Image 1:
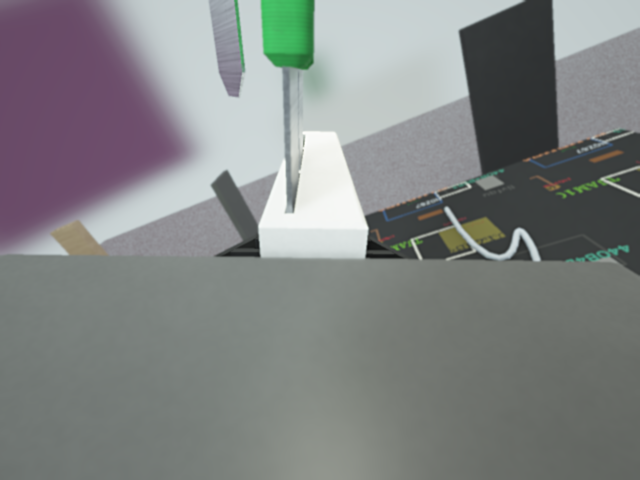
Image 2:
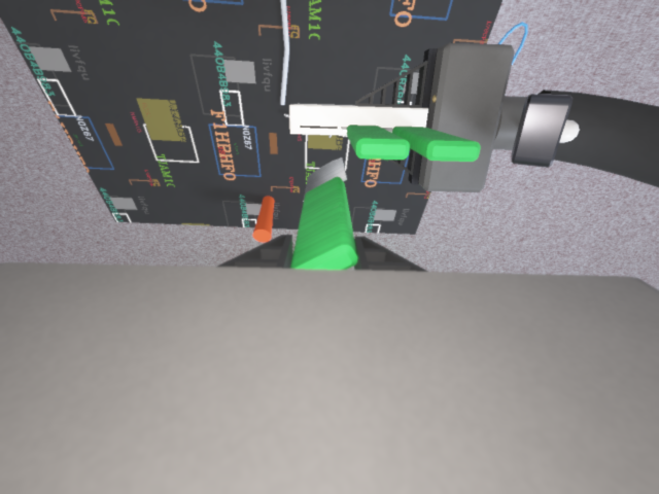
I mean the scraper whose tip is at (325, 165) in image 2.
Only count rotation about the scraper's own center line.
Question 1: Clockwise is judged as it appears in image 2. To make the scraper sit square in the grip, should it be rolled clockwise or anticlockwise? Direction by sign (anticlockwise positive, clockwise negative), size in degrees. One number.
-30.5
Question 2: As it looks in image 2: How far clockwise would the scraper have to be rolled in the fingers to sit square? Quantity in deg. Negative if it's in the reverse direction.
30.5
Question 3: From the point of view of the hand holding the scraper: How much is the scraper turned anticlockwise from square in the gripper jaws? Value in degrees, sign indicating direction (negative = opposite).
30.5
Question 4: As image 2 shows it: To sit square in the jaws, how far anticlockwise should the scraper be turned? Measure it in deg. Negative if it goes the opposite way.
-30.5
